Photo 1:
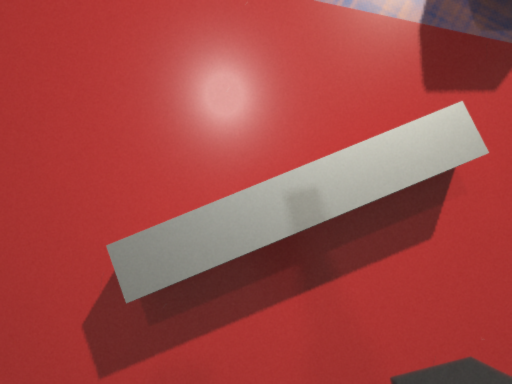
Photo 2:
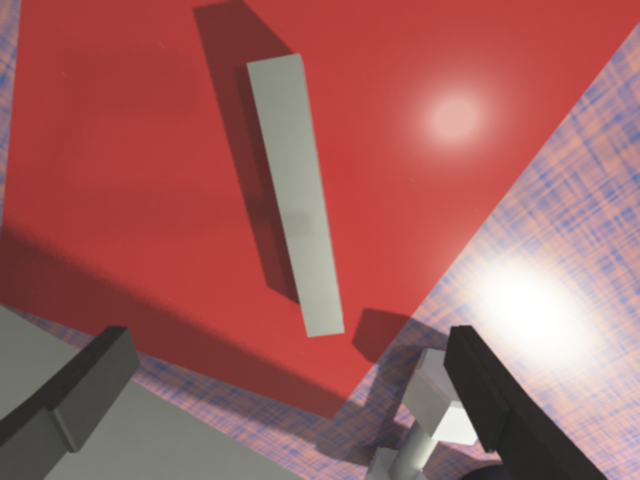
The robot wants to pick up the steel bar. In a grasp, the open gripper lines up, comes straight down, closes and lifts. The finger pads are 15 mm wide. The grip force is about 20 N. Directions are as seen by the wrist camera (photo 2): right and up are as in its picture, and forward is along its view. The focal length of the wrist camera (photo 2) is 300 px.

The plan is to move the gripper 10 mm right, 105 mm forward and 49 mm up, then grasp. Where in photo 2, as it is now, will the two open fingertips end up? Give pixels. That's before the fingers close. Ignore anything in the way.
(248, 214) and (393, 213)

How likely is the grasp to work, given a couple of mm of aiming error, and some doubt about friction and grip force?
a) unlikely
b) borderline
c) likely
b
